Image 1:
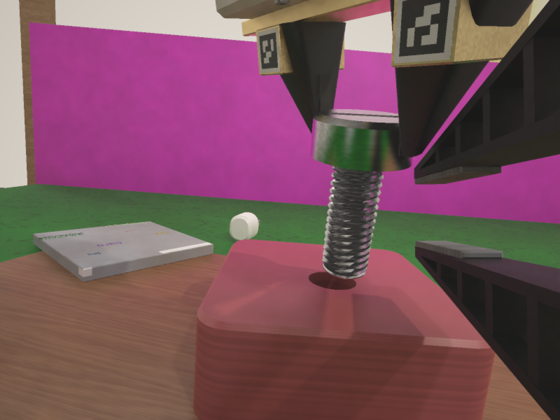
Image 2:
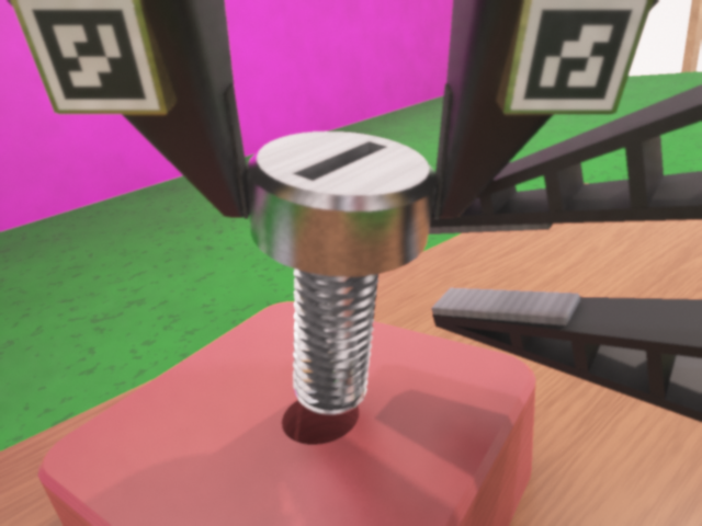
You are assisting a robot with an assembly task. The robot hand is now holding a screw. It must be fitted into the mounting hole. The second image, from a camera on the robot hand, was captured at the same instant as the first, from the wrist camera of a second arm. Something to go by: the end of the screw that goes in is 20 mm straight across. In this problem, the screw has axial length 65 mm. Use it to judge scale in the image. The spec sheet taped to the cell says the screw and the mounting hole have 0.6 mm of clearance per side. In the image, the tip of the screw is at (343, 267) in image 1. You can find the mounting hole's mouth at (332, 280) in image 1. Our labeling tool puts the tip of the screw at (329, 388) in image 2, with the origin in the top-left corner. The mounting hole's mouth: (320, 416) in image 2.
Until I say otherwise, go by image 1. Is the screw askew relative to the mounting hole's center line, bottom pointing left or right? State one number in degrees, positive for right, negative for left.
-1.2
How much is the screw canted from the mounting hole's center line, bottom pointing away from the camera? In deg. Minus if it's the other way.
+13.9
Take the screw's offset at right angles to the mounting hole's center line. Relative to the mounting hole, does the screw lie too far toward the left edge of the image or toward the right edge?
It lies too far toward the right edge.
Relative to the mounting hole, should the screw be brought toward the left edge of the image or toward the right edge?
It should be brought toward the left edge.
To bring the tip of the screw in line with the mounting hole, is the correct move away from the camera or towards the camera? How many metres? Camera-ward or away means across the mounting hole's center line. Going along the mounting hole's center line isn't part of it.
0.0000 m
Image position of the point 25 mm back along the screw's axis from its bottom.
(351, 215)
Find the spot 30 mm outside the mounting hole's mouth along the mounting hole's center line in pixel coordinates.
(339, 214)
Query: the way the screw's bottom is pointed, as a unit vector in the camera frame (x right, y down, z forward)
[-0.05, 0.92, 0.40]
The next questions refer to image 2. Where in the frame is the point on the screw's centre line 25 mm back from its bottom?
(334, 316)
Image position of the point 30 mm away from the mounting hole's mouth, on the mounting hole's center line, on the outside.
(303, 320)
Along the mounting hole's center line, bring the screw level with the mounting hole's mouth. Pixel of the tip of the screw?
(332, 407)
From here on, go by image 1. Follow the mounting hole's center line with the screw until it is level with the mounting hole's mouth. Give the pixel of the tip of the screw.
(342, 281)
